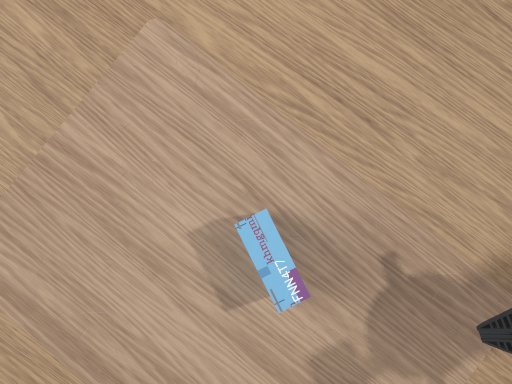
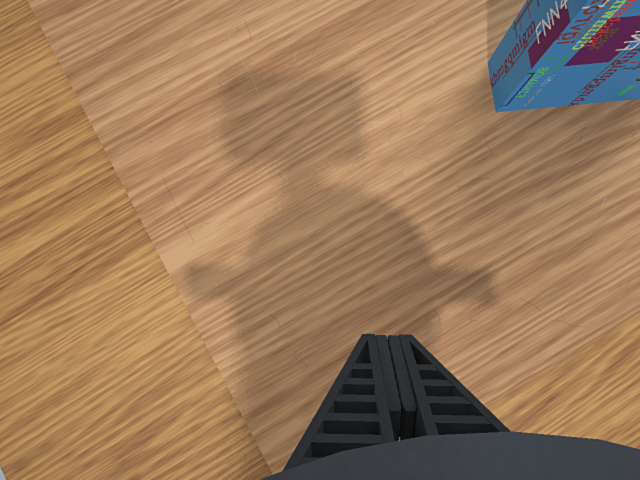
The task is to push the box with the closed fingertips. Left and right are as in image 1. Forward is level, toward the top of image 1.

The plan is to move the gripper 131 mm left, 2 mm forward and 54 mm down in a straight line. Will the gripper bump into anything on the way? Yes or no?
Yes
